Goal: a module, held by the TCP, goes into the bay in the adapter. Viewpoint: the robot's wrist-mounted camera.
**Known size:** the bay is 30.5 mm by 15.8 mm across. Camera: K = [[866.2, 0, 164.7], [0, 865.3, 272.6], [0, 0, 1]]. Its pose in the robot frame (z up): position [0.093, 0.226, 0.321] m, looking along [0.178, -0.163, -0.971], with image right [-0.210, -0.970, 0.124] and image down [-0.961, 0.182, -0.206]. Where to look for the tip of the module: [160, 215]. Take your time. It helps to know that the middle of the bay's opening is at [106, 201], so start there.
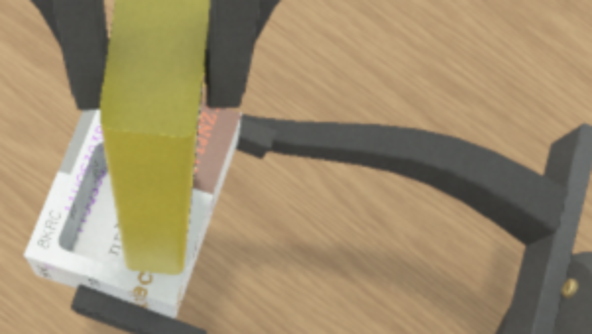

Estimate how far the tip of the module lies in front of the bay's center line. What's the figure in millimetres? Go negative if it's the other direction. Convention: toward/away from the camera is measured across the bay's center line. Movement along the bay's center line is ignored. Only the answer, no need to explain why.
+6.1

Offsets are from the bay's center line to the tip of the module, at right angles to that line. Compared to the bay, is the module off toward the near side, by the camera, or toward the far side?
Toward the near side, 6.1 mm.

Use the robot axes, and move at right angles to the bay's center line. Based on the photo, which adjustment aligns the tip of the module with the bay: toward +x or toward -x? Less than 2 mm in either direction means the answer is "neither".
+x

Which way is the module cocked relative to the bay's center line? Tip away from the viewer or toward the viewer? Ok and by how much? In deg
1.2 deg away

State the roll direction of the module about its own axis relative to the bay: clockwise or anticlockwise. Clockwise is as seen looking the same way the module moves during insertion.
anticlockwise

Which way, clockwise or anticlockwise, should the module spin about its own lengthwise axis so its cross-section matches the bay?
clockwise

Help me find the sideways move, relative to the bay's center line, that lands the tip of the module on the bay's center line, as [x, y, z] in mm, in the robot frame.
[6.9, 12.1, -2.1]

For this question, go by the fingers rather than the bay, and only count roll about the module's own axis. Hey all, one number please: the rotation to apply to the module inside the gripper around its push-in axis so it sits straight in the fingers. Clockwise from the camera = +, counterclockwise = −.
-7.2°

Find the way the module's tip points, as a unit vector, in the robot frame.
[-0.06, -0.11, -0.99]

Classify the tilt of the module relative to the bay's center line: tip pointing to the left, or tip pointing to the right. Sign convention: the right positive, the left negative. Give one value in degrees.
-0.6

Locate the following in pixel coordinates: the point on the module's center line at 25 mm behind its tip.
[159, 179]

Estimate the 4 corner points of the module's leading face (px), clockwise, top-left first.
[137, 156], [195, 162], [183, 276], [123, 269]

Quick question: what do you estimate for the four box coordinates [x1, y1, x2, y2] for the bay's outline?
[54, 138, 156, 267]

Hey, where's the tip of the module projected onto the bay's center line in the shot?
[105, 199]

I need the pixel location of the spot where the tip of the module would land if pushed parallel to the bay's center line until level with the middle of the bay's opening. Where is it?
[160, 217]

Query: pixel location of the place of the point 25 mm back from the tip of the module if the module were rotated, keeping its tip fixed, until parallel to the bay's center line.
[157, 177]
